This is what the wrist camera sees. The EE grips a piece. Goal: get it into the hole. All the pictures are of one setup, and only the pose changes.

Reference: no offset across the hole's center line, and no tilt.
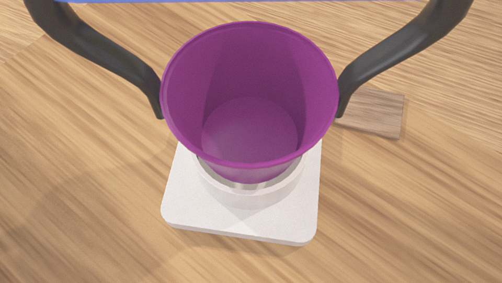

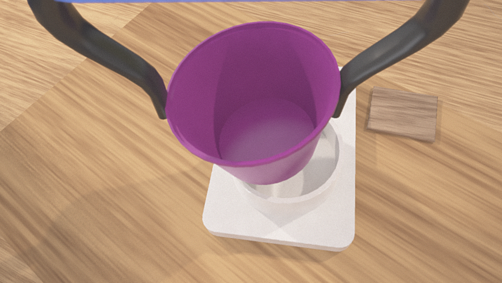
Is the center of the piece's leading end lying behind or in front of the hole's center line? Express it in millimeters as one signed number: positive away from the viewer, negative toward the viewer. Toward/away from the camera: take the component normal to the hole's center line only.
0.3
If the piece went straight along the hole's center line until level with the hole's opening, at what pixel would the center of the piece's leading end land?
[267, 147]

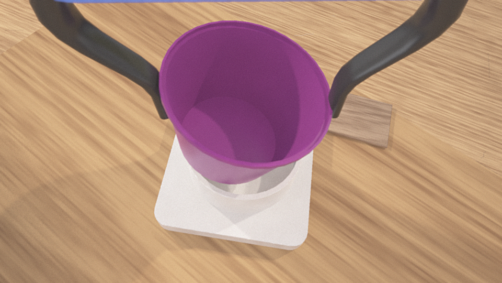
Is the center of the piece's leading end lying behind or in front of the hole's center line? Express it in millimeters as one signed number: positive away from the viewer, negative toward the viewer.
-0.3
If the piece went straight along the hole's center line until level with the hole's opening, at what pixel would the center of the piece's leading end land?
[229, 142]

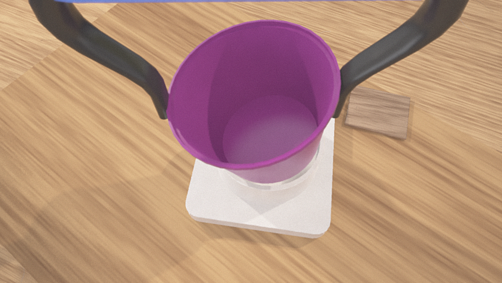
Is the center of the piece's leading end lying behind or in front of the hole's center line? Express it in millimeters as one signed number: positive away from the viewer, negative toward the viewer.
-7.2
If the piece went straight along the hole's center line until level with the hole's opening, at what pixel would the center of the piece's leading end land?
[267, 148]
